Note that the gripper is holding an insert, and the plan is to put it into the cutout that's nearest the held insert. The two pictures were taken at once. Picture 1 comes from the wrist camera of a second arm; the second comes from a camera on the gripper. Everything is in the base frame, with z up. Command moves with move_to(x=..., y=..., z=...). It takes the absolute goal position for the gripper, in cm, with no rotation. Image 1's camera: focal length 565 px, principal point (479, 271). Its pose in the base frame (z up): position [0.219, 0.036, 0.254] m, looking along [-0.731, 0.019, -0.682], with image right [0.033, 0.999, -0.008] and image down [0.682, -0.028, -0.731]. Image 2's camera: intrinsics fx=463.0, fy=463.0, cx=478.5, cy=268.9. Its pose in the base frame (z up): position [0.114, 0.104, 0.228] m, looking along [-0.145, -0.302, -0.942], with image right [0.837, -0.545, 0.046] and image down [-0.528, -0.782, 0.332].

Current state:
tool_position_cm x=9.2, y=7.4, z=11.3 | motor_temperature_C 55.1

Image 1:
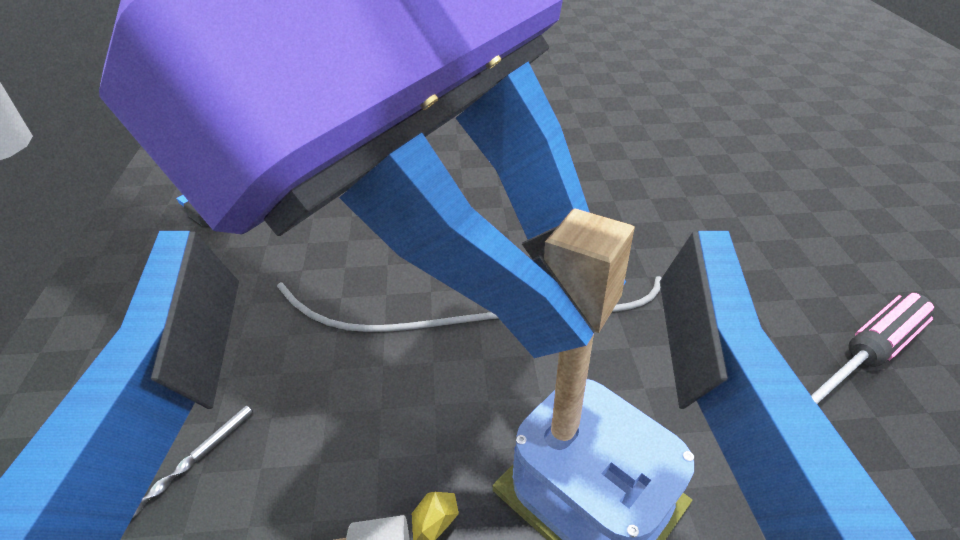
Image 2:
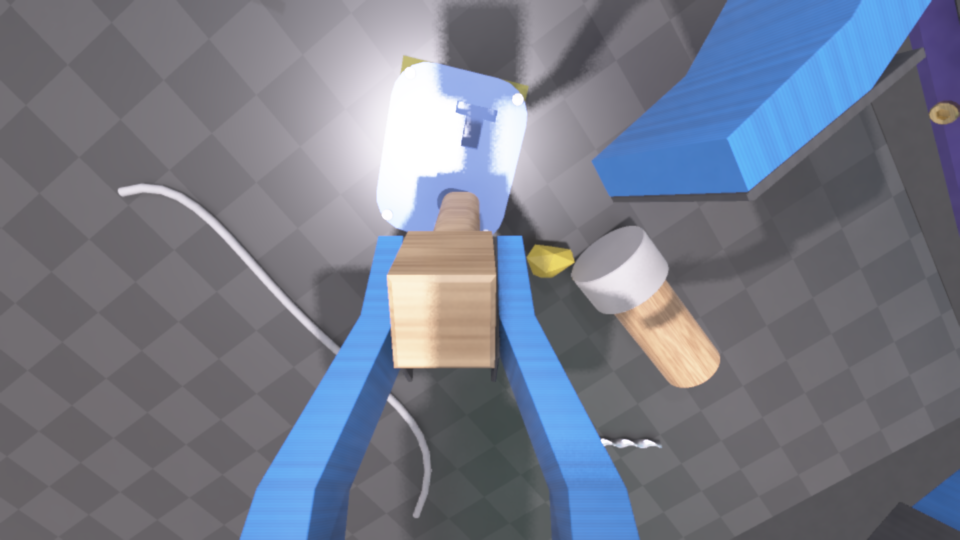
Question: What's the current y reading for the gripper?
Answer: 7.4 cm
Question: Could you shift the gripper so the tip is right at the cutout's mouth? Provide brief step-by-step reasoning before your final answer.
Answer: Now at x=9.2, y=7.4, z=11.3
Move by x=-0.2, y=0.0, z=-0.8
x: 9.2 - 0.2 = 9.0
y: 7.4 + 0.0 = 7.4
z: 11.3 - 0.8 = 10.5
Final answer: move_to(x=9.0, y=7.4, z=10.5)
